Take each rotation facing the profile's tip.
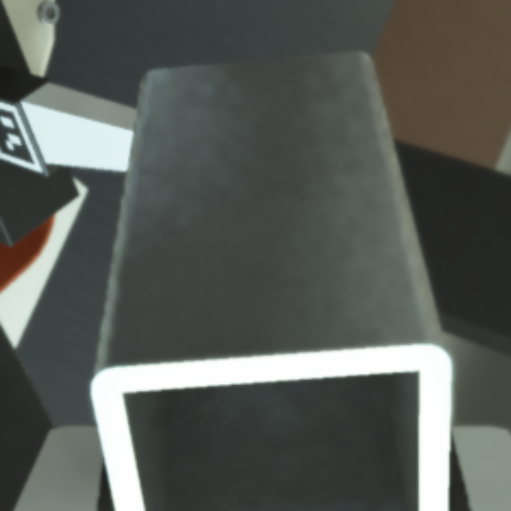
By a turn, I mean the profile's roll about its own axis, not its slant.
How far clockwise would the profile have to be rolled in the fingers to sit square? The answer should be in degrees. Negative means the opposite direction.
-6
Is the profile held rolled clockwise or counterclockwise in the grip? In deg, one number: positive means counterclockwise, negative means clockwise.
-6
